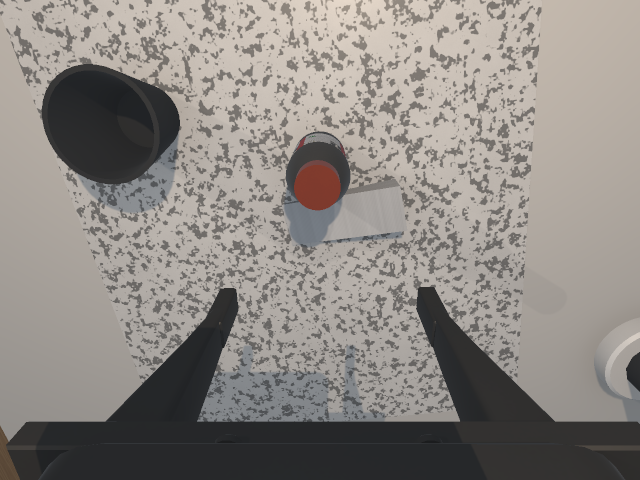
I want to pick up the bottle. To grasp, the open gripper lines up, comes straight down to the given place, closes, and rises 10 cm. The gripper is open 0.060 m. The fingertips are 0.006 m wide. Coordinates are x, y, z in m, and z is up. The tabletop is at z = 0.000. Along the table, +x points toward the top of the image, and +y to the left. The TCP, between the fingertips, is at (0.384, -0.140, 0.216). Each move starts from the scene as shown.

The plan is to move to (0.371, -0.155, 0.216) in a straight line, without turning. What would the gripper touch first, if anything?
Nothing

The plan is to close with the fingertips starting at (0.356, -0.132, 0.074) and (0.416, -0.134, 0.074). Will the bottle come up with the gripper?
Yes

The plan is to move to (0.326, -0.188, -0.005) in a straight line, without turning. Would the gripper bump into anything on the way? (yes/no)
yes
